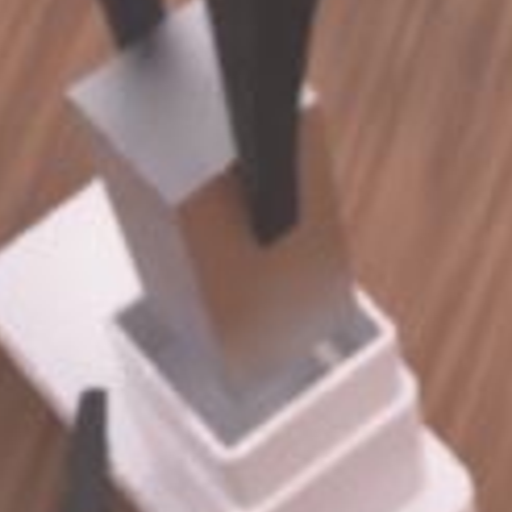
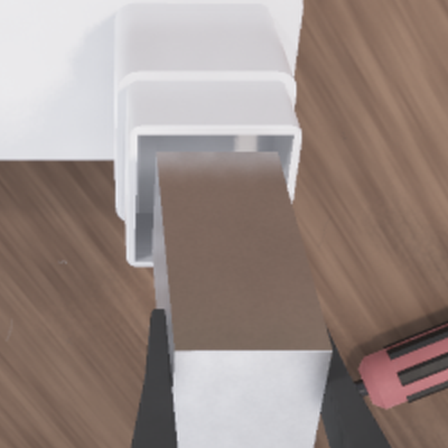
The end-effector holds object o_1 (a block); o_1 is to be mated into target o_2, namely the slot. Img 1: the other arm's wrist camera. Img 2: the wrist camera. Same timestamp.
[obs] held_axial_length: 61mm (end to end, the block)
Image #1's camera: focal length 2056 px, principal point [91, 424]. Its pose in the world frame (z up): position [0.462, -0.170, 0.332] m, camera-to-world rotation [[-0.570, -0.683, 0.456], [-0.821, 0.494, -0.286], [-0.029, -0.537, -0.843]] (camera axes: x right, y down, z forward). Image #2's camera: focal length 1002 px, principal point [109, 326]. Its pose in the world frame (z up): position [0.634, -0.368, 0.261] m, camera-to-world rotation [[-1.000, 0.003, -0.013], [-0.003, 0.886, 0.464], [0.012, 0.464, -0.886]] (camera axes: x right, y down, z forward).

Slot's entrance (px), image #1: [246, 325]
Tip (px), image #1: [251, 308]
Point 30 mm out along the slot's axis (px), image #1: [218, 231]
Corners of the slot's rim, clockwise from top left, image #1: [110, 318], [263, 204], [386, 332], [227, 452]
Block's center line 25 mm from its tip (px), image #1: [229, 229]
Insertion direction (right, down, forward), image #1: [0.20, 0.42, 0.88]
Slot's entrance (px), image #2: [210, 200]
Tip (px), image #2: [212, 203]
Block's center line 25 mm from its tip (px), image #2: [224, 275]
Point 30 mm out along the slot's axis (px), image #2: [224, 287]
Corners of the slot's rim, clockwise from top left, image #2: [137, 134], [294, 134], [276, 261], [134, 261]
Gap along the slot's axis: 0.4 cm
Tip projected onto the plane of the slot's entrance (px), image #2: [211, 194]
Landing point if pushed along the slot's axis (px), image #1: [254, 318]
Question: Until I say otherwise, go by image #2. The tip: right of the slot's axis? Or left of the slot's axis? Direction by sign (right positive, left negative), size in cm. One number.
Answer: 0.0
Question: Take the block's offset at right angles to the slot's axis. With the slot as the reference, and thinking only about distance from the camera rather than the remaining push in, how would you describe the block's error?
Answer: Closer to the camera than the target
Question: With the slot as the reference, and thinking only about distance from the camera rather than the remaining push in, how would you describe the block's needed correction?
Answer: Further from the camera
